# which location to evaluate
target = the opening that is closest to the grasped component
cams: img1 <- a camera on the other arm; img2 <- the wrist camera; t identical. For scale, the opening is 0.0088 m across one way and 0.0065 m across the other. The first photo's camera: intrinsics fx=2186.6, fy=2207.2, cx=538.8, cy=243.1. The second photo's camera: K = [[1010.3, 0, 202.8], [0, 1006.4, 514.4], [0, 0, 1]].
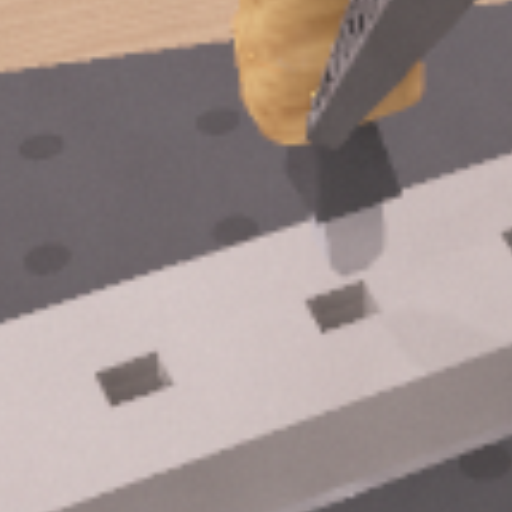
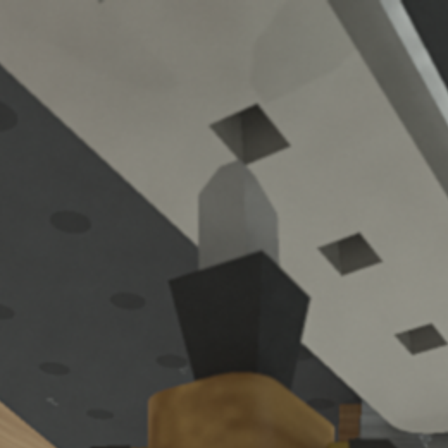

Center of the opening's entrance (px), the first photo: (342, 306)
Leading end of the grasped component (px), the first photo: (352, 266)
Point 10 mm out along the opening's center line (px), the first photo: (340, 255)
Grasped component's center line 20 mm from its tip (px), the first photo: (340, 155)
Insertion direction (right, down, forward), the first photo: [-0.03, 0.69, 0.72]
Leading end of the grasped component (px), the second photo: (237, 171)
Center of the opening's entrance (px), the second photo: (250, 135)
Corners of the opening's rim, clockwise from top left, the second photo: (207, 125), (257, 102), (291, 146), (244, 166)
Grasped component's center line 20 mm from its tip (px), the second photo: (241, 326)
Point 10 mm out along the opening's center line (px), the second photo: (255, 206)
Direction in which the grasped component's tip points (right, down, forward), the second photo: [-0.01, -0.96, 0.29]
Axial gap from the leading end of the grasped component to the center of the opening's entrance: 5.9 mm
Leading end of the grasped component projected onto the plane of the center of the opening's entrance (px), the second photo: (234, 129)
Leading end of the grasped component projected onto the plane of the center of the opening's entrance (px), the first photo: (353, 296)

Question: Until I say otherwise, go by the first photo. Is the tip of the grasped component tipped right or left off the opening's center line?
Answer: Right

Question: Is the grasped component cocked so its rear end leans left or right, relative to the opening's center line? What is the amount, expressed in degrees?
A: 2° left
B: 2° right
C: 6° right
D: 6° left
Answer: A

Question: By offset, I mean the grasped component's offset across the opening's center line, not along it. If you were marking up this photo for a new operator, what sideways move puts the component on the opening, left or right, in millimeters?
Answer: Left, 1.5 mm

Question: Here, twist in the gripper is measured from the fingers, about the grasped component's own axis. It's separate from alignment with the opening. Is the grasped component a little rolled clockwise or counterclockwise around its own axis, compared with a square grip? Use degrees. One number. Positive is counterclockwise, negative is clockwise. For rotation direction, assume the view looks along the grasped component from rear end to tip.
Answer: 28

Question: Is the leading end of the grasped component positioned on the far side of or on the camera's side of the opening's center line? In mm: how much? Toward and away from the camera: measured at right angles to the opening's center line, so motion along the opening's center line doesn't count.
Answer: 1.7 mm to the far side

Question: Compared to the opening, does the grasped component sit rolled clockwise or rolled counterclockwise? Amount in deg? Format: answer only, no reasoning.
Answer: 0°

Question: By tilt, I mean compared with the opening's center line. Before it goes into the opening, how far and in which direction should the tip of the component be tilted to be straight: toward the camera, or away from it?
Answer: 2° away from the camera

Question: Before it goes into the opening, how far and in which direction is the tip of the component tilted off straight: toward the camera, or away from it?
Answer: 2° toward the camera

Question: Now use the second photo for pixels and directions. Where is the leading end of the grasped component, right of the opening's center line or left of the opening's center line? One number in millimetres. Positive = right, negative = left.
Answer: -1.8

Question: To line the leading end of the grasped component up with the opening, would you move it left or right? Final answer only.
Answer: Right

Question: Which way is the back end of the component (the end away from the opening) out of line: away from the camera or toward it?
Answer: Away from the camera

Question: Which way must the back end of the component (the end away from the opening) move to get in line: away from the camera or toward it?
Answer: Toward it
